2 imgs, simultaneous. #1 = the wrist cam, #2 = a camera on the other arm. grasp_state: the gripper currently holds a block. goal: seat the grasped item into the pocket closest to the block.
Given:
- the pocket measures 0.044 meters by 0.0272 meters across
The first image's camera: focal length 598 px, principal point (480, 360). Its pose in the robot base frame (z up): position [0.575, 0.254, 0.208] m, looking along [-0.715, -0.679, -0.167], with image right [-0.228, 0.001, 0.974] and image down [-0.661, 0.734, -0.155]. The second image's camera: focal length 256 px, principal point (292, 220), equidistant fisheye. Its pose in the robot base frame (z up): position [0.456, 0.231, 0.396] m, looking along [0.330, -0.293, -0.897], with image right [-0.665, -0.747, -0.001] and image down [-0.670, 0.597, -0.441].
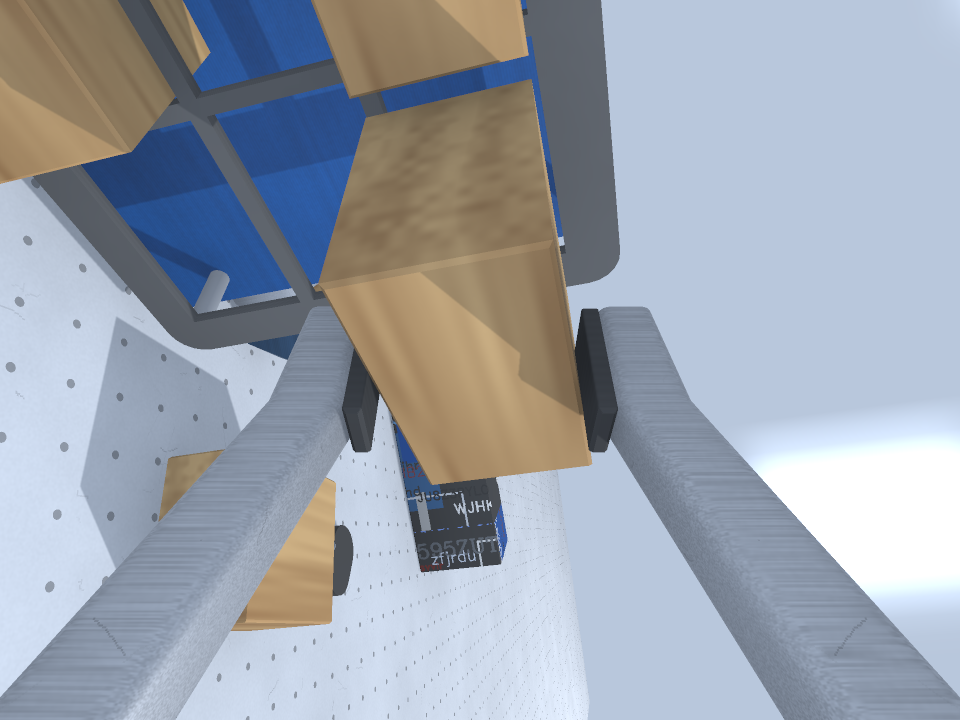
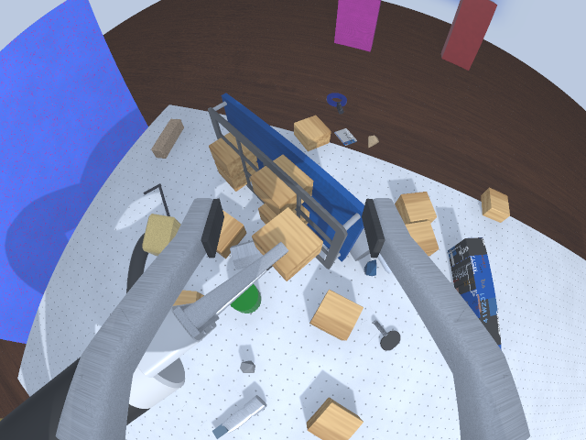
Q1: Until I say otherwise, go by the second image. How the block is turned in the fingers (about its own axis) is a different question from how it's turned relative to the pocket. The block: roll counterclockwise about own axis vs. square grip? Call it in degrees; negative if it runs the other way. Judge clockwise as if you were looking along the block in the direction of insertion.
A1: 13
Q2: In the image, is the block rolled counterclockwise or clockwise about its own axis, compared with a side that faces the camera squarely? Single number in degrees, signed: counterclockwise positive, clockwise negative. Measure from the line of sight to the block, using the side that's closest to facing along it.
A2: 17
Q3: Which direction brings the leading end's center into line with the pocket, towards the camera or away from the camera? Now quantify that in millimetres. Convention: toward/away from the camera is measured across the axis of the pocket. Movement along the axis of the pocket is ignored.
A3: Towards, 0.1 mm
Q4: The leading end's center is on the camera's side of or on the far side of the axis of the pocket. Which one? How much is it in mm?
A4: Far side, 0.1 mm
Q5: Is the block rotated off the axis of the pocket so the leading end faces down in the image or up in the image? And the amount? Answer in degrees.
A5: 0°
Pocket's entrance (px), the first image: (479, 175)
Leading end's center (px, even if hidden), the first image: (479, 215)
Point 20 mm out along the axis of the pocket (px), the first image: (479, 238)
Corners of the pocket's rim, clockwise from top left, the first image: (370, 75), (531, 35), (565, 253), (442, 276)
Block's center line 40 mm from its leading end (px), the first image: (478, 390)
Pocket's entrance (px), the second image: (315, 220)
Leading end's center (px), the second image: (305, 230)
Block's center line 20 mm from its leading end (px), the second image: (287, 244)
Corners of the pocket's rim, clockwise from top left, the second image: (299, 196), (335, 231), (331, 243), (298, 211)
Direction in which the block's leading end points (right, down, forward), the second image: [0.75, -0.60, 0.29]
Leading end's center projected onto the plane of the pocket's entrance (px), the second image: (315, 221)
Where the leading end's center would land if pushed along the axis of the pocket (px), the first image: (479, 176)
